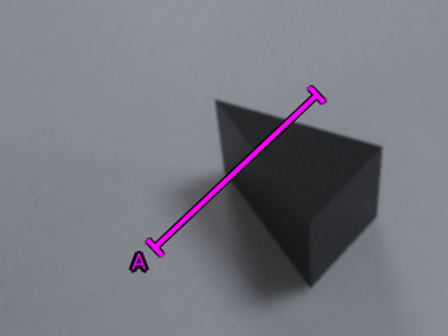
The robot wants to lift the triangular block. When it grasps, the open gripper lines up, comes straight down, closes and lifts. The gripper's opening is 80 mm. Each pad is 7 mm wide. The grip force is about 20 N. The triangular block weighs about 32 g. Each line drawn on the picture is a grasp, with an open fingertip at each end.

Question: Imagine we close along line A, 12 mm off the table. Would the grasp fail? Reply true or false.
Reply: false
